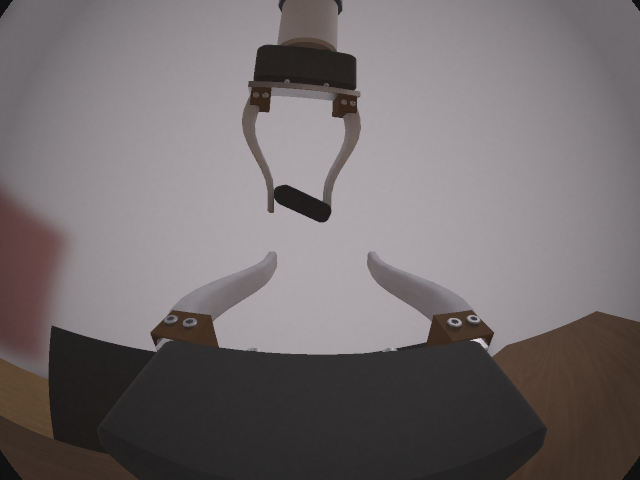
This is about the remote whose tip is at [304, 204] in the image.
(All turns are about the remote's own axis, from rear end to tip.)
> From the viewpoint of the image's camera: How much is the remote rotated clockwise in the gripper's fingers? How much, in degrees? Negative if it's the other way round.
24
